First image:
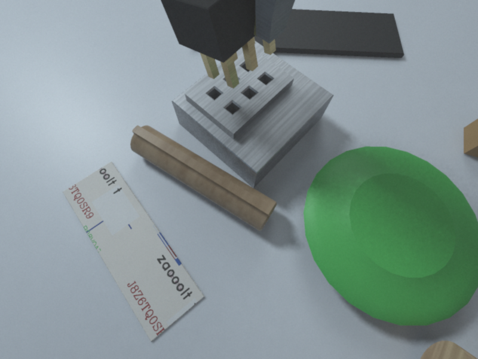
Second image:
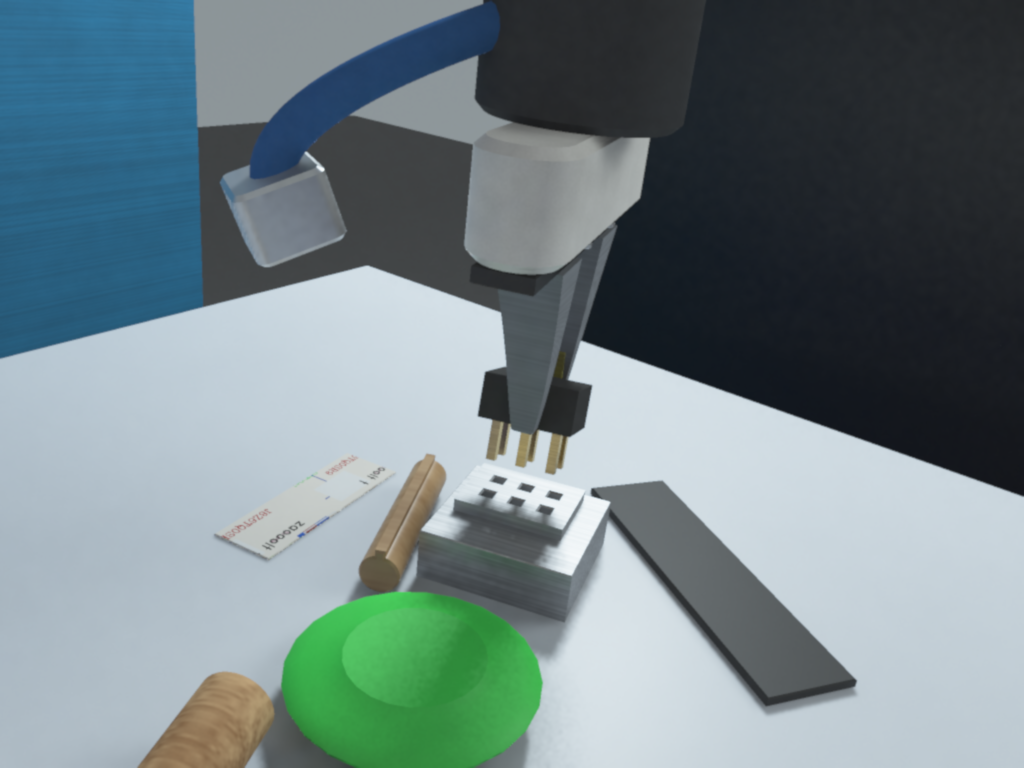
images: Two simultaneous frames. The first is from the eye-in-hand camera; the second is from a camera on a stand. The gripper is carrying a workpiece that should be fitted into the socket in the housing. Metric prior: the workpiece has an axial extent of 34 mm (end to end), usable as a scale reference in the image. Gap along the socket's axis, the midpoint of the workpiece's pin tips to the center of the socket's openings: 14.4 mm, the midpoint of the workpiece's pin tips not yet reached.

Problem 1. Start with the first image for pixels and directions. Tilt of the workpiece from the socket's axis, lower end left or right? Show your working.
Lower end at (242, 63)
20 mm back along its center line: (231, 16)
If it were straight, that would be at (243, 20)
The difference has a component of 12.3 px left
At about 2.7 px/mm, that's 12.3 / 2.7 = 4.6 mm
Its tail end leans asin(4.6 / 20) = 13° that way, so its lower end points right
Answer: right
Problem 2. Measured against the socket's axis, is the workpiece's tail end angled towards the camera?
no
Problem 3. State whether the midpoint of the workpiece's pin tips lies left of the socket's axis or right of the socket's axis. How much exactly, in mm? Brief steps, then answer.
Lower end at (242, 63), socket at (240, 85)
Gap along the axis ≈ 14.4 mm
Pushed straight in, it lands at (241, 86)
Its miss has a component of 0.7 px right
Scale that way ≈ 2.04 px/mm
Offset = 0.7 / 2.04 = 0.3 mm
Answer: right, 0.3 mm
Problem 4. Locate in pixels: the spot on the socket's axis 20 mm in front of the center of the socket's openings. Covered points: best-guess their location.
(241, 52)
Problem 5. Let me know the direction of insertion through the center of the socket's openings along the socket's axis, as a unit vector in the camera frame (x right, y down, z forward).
[-0.02, 0.36, 0.93]
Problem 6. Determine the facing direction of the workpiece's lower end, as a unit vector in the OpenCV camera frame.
[0.20, 0.50, 0.84]
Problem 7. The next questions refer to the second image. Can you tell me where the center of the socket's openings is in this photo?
(521, 494)
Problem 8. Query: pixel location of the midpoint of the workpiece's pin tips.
(524, 463)
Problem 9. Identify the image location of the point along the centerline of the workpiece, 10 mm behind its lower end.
(529, 438)
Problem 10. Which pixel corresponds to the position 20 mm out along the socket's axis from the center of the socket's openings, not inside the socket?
(526, 450)
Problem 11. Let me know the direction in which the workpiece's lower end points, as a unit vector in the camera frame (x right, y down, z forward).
[-0.17, 0.98, 0.14]
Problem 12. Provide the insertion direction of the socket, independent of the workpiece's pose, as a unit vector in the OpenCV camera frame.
[-0.11, 0.91, 0.41]
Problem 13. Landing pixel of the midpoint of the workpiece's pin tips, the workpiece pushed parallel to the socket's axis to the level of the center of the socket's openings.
(520, 494)
